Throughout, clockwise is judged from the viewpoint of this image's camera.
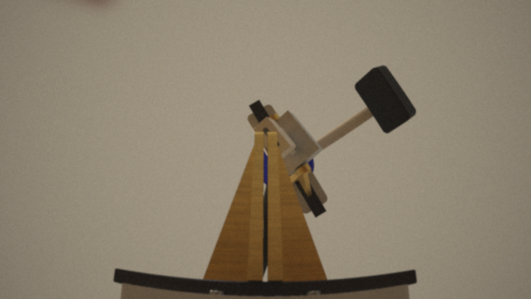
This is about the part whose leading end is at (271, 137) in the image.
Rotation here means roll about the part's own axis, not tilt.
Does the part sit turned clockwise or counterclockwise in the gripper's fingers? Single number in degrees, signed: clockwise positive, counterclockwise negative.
-8
